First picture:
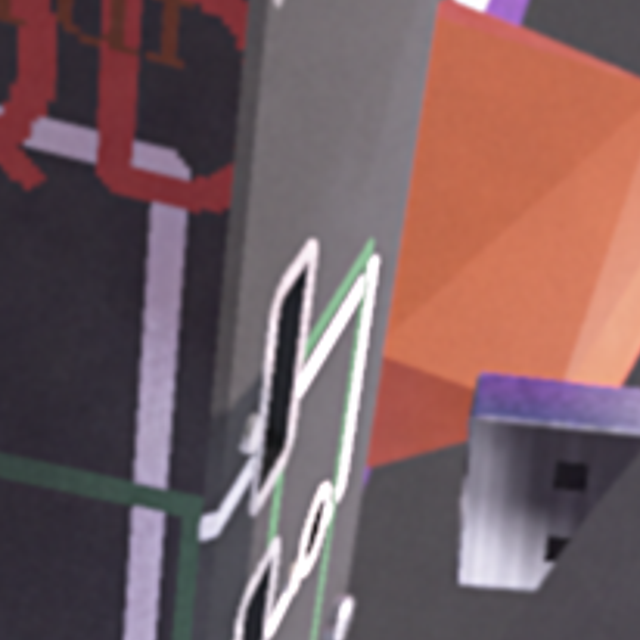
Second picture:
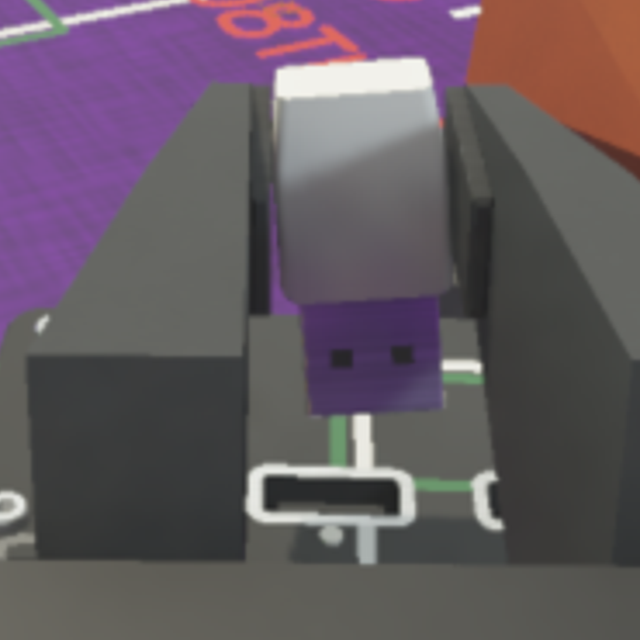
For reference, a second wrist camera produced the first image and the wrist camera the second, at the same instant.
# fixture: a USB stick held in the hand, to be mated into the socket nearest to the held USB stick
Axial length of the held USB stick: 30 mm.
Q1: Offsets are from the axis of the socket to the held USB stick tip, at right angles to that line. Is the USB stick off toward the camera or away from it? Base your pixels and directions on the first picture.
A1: away
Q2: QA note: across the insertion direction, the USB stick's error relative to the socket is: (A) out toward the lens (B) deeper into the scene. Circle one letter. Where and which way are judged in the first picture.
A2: B
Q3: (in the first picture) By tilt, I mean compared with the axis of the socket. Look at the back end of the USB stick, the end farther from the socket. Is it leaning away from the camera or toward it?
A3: Away
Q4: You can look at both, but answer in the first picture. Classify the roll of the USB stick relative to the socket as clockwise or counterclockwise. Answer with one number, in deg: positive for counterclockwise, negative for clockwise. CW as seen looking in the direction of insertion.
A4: 2
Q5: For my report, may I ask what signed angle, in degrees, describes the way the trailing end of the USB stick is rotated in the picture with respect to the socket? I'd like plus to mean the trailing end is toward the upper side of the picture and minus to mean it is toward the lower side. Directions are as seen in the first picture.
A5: +7°
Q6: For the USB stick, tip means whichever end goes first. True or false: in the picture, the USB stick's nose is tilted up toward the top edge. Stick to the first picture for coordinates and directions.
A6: False
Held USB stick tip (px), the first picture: (465, 479)
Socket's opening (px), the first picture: (282, 378)
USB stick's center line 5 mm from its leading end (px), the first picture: (556, 487)
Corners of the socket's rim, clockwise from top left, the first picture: (309, 255), (286, 446), (255, 499), (278, 300)
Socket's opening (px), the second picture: (331, 495)
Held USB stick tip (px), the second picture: (374, 401)
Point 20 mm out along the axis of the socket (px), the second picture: (336, 307)
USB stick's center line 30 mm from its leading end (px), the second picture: (352, 82)
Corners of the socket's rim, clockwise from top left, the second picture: (262, 474), (399, 478), (402, 517), (260, 513)
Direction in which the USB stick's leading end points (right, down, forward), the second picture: [0.08, 0.97, 0.25]
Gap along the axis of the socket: 10.6 mm
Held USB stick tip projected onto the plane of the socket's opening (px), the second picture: (370, 499)
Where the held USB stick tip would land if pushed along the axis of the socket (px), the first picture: (274, 435)
